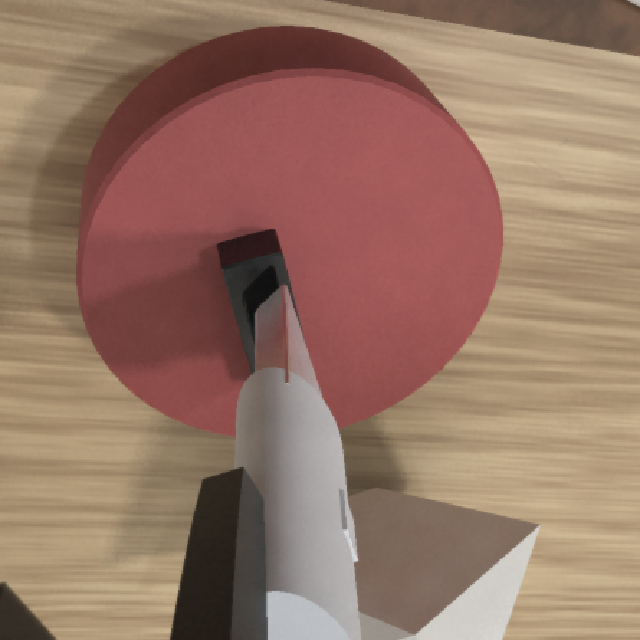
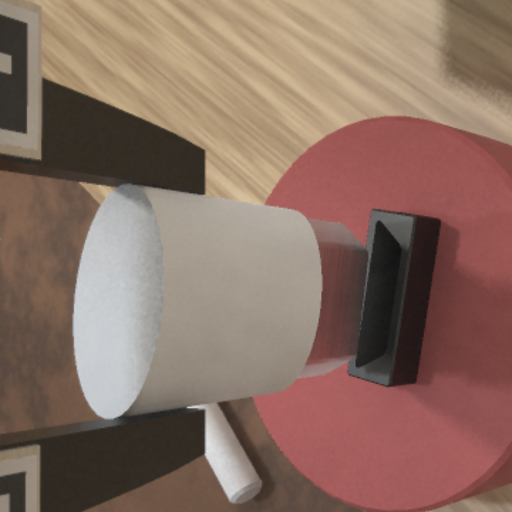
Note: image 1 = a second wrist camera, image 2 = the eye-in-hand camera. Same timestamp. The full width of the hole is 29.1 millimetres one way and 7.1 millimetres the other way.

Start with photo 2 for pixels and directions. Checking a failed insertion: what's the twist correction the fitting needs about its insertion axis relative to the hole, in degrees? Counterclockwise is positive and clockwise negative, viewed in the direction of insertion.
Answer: -3°

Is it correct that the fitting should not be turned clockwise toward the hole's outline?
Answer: No

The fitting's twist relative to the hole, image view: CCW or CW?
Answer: CCW

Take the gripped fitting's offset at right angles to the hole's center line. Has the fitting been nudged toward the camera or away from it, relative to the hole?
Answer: Away from it

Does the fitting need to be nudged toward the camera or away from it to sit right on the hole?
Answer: Toward it

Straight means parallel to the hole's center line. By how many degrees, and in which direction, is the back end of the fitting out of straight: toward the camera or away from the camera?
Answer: 9°, toward the camera

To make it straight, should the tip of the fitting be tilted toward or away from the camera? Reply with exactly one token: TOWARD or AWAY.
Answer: TOWARD

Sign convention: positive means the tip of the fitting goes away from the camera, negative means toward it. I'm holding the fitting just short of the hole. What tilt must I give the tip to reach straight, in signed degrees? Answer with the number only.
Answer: -9

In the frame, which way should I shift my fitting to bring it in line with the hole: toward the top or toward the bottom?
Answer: top

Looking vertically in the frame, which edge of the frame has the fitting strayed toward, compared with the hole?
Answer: The bottom edge

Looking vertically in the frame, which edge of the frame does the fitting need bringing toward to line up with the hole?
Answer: The top edge
